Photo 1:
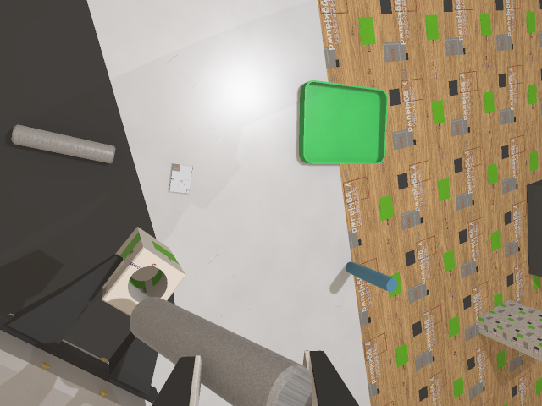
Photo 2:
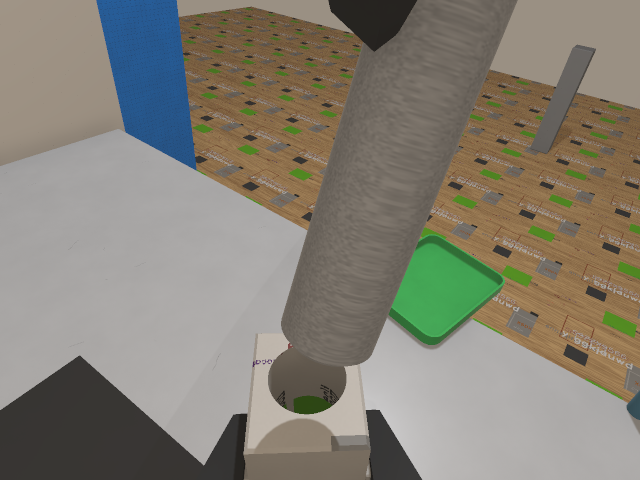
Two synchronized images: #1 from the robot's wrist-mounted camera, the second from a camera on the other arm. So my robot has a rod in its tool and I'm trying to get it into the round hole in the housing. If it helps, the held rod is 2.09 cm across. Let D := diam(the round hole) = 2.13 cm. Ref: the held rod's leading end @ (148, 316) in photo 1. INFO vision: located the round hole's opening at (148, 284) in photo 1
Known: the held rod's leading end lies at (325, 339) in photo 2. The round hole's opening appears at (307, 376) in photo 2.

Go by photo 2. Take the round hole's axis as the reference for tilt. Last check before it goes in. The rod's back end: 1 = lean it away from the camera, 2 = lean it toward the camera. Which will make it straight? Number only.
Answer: 2
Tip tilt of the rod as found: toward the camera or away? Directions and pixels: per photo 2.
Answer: As found, the tip is tilted 15.6° toward the camera.
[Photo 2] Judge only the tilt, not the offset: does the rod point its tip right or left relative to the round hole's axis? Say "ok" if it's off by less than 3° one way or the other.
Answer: left
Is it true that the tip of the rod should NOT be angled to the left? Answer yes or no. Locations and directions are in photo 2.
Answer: yes
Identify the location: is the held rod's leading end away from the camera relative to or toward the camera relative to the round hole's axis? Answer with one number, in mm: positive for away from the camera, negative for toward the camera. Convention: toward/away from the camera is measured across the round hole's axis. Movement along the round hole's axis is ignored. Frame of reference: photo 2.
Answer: -7.5
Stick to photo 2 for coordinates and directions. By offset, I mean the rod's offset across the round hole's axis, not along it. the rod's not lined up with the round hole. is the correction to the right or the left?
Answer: to the left
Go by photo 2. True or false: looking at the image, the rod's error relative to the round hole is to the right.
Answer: True
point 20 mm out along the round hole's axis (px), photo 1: (150, 296)
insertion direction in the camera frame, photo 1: [-0.39, -0.07, 0.92]
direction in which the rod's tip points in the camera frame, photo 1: [-0.70, -0.03, 0.71]
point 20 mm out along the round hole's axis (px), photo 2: (306, 329)
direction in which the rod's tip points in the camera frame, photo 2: [-0.28, 0.88, 0.38]
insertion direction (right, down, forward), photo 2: [-0.02, 0.78, 0.63]
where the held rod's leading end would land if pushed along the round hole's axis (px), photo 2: (323, 402)
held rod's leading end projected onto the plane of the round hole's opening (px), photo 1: (145, 299)
